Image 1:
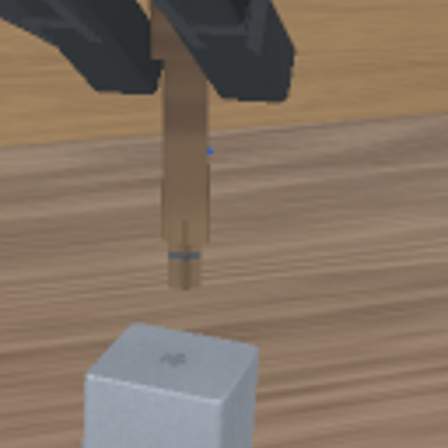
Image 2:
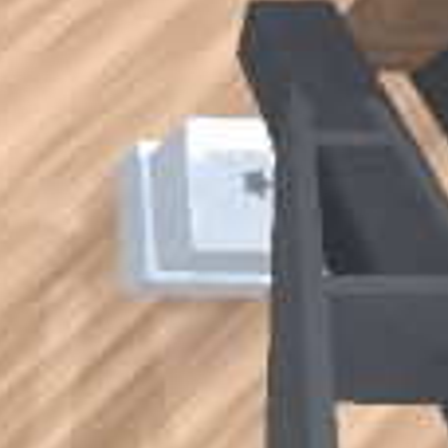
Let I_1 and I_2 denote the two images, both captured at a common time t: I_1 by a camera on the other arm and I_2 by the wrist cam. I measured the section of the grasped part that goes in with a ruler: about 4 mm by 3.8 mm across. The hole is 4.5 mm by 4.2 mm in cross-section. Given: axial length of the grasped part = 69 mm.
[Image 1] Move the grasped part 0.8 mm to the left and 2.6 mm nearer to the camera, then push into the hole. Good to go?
Not yet. Swing the grasped part's rear end 3 degrees to the right and 4 degrees nearer to the camera, pivoting on its tip. Then make that move, and guide it straight in.
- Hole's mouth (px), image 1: (174, 359)
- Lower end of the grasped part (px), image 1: (185, 286)
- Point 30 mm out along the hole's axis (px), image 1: (187, 123)
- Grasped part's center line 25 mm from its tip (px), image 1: (185, 83)
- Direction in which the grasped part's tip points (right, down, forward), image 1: [0.01, 0.96, 0.28]
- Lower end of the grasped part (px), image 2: (281, 143)
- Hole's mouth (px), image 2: (256, 183)
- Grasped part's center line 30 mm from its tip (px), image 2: (384, 37)
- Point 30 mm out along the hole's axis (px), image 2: (369, 111)
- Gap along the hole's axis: 8.6 mm
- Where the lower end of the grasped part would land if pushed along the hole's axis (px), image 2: (254, 161)
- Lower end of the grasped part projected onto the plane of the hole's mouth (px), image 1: (181, 350)
